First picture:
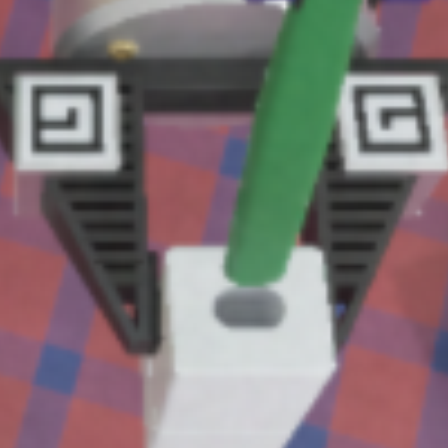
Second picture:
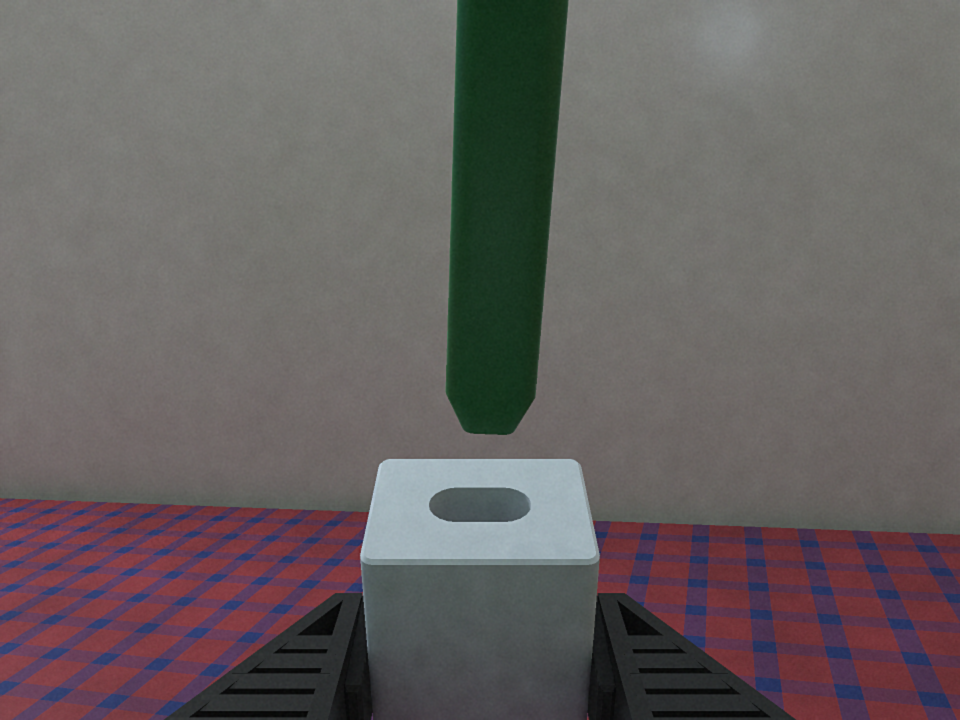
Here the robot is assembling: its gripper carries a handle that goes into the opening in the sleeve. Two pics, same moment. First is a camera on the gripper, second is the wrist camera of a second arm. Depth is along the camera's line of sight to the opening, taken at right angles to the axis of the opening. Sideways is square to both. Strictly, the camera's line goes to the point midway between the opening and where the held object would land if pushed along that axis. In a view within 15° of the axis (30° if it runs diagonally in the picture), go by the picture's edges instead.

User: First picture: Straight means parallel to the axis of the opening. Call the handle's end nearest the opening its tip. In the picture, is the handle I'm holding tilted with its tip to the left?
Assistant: No

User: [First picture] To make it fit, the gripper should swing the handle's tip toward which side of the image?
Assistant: Left

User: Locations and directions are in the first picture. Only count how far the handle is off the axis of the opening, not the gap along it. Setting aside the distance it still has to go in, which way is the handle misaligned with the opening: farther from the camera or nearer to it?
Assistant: Farther

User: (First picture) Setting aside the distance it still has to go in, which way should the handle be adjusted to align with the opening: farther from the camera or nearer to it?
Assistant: Nearer

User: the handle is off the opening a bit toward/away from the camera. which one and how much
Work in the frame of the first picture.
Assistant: away, 0.7 mm

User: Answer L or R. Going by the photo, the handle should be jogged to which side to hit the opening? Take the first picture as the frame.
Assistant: R

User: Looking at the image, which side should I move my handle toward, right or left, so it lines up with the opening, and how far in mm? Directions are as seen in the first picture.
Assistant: Right, 1.3 mm
